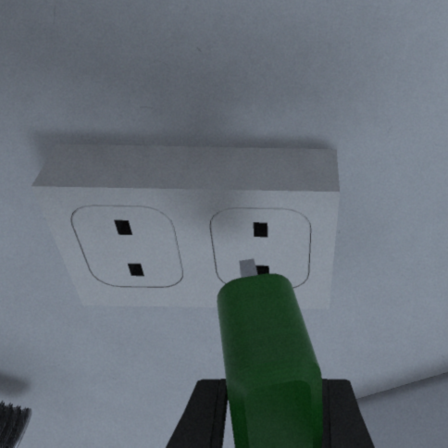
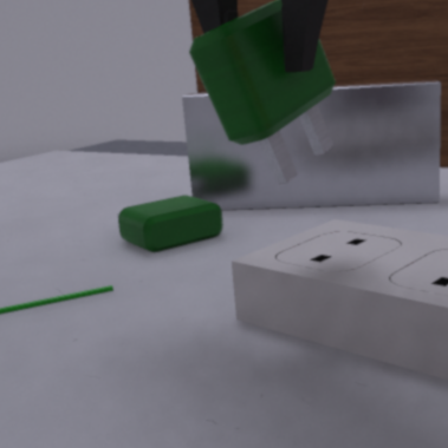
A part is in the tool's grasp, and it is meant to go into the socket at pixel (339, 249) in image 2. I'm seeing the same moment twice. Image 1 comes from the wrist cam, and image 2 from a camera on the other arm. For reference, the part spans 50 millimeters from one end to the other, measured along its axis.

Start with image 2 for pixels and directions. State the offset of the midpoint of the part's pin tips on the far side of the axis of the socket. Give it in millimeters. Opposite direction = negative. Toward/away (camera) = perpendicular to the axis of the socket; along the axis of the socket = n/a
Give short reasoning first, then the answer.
Image 2: tip at (306,165), socket at (339,249)
Image 1: tip at (250,300), socket at (261,251)
Let g be the gap along the axis, d the offset away from image 2's camera, and s the offset to the right in image 2
s ≈ -9.7 mm
In image 2 it looks 27.7 mm out along the axis: 0.95 g + 0.3 d + 0.01 s = 27.7
In image 1 it looks -2.1 mm across the axis (right is positive): 0.66 d - 0.75 s = -2.1
Solving: g = 33.7 mm, d = -14.2 mm
Answer: -14.2
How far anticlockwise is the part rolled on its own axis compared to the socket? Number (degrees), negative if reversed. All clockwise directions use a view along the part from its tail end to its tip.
+1
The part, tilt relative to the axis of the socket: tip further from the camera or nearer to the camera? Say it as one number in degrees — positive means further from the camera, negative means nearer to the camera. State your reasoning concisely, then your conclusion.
If it were straight, the part would be seen about 80° from end-on
It's seen about 76° from end-on
Its tail end leans 80 - 76 = 4° nearer to the camera, so its tip points further from the camera
Answer: +4
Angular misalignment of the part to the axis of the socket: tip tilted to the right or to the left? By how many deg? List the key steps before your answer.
Tip at (306,165)
30 mm back along its center line: (270,77)
If it were straight, that would be at (302,69)
The difference has a component of 31.7 px to the left
At about 3.24 px/mm, that's 31.7 / 3.24 = 9.8 mm
Its tail end leans asin(9.8 / 30) = 19° that way, so its tip points to the right
Answer: right, 19°
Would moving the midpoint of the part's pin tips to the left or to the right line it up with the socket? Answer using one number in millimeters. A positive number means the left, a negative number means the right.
-9.7
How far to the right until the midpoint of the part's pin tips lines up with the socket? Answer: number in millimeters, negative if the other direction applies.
+9.7
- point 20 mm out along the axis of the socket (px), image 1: (257,297)
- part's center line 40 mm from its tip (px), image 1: (274,414)
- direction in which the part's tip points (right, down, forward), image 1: [-0.22, -0.44, 0.87]
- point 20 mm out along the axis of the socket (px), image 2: (337,195)
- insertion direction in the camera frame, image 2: [0.06, 0.95, 0.31]
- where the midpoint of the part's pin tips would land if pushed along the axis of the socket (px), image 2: (311,263)
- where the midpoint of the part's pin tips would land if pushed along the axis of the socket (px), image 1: (258,216)
